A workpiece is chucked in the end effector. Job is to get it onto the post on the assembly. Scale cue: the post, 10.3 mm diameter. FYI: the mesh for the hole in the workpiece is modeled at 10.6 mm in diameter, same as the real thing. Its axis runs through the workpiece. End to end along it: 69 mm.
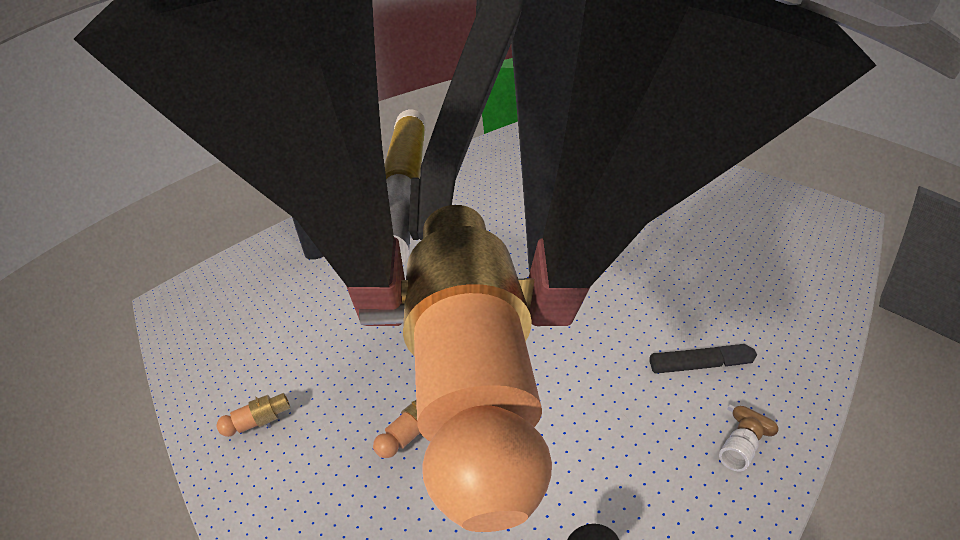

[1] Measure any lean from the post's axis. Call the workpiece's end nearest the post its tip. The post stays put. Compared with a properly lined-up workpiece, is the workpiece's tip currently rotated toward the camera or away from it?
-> The tip is rotated 3.3° toward the camera.
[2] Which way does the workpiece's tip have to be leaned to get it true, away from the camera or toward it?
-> Away
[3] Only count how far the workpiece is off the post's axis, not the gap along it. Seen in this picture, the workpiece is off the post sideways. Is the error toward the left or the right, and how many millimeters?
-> Toward the right, 15.8 mm
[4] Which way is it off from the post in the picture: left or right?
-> Right
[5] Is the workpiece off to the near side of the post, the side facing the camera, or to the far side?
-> near
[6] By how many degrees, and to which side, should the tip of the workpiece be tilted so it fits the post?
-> 3.1° to the right
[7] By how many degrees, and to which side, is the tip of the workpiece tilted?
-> 3.1° to the left
